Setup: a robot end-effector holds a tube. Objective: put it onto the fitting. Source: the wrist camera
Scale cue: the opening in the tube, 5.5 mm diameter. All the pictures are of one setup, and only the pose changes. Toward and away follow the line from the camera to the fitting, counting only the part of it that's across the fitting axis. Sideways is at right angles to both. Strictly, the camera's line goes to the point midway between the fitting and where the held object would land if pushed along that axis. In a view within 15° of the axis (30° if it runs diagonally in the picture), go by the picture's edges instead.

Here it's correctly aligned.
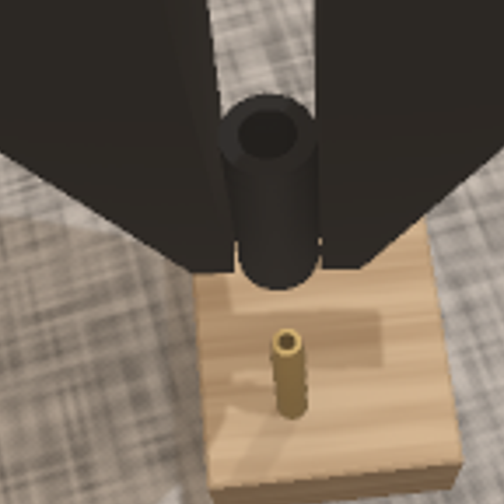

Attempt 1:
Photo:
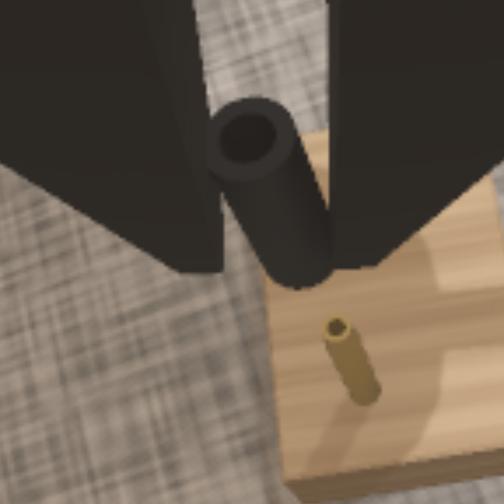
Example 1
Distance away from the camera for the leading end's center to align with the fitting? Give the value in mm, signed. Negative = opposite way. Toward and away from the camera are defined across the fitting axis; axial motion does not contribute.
+0.1

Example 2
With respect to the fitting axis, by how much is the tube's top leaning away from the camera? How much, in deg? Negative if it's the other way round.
0

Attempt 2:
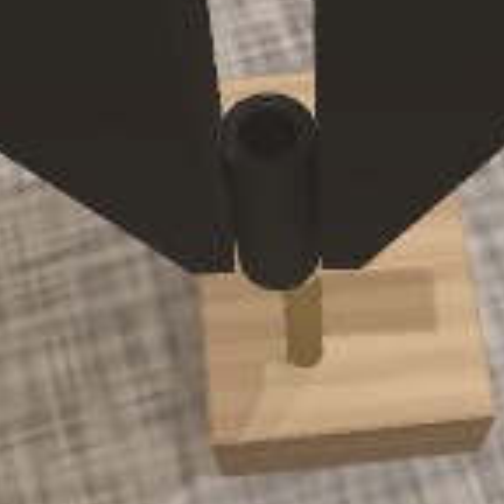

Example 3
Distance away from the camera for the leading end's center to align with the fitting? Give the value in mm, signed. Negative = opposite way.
+1.3

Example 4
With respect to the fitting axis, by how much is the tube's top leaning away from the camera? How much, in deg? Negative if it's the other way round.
0

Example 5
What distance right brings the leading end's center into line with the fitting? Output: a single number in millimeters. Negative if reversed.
+2.4

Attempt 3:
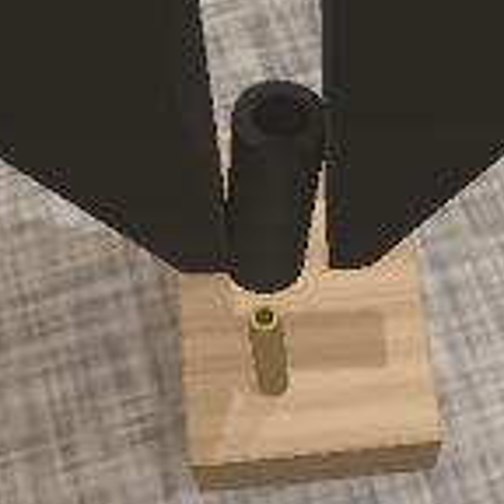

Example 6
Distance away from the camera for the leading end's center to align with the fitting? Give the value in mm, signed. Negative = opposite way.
+4.3

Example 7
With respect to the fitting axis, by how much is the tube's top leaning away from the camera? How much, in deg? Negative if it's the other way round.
+6

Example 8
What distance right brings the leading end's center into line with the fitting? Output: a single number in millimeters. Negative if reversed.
-0.8

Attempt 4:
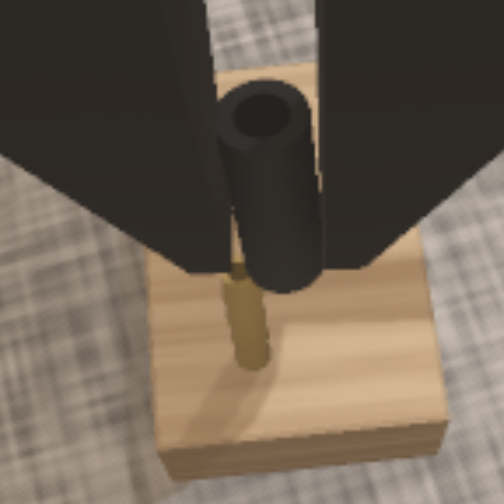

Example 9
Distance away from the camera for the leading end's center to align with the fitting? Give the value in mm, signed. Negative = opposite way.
+0.9

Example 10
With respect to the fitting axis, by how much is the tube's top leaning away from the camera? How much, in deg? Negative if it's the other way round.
+7

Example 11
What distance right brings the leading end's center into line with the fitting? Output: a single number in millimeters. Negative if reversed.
-5.4

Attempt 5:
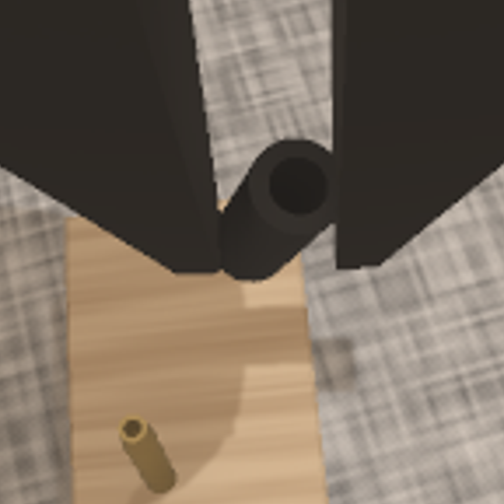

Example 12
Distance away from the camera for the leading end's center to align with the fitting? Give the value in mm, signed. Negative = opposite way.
-6.9

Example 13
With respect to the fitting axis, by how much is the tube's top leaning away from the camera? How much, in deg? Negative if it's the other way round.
-18

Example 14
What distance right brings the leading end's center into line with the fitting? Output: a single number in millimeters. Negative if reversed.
-20.6

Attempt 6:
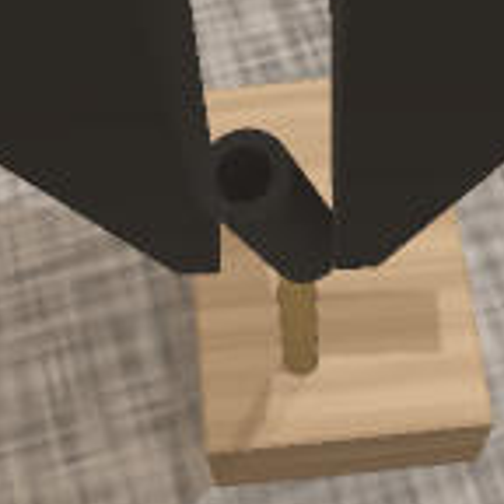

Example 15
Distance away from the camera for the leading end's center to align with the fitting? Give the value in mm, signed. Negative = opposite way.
-0.3

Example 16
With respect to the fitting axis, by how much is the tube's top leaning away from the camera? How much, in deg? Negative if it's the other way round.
-13

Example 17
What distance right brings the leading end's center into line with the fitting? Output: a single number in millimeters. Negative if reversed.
-1.4
